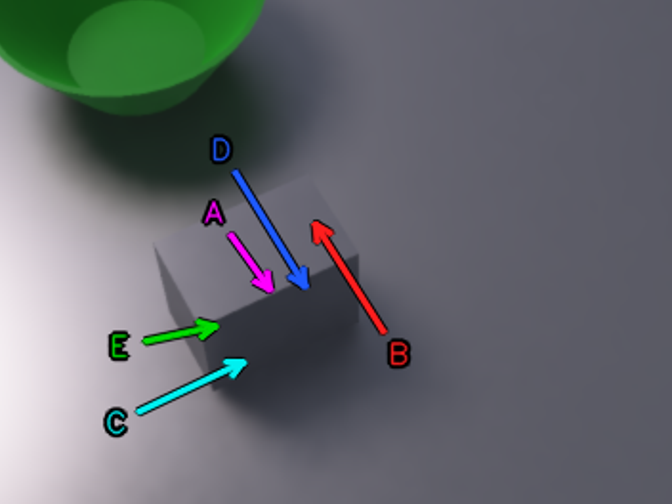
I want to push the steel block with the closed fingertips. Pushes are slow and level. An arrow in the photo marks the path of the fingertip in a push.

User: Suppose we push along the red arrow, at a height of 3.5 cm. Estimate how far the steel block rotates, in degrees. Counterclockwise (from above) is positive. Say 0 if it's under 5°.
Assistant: 43
